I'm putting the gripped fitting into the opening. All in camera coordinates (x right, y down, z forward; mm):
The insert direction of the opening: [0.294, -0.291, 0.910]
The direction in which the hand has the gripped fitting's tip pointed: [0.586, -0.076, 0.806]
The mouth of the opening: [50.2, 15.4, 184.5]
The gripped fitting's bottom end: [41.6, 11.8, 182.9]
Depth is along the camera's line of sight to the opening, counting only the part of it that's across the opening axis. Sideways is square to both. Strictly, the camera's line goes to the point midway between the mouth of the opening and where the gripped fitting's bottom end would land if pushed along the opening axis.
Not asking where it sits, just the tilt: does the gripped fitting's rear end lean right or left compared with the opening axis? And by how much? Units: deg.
20.0° left
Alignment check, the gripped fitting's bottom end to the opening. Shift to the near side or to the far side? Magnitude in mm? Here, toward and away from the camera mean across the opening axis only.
3 mm to the far side
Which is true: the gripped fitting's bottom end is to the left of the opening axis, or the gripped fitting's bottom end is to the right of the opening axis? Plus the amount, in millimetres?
8 mm left
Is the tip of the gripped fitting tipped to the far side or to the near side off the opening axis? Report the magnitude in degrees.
8.7° to the far side
